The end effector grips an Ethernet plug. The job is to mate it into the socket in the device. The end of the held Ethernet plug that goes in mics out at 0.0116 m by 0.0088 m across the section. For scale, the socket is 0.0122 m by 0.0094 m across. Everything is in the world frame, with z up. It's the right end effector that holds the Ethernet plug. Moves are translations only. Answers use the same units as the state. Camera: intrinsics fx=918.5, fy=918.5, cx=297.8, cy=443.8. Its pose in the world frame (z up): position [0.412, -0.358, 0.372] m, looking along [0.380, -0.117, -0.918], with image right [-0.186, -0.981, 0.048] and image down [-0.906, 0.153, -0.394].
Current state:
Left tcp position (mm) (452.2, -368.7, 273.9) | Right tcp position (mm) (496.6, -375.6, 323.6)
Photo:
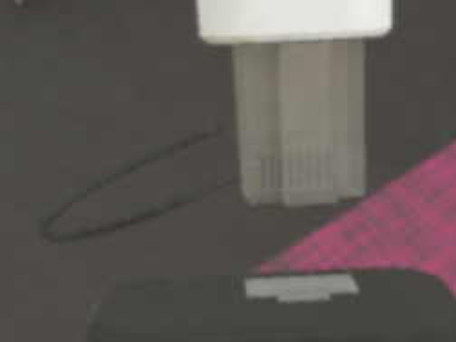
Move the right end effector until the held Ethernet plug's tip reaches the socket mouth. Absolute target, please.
(492.4, -375.1, 313.4)
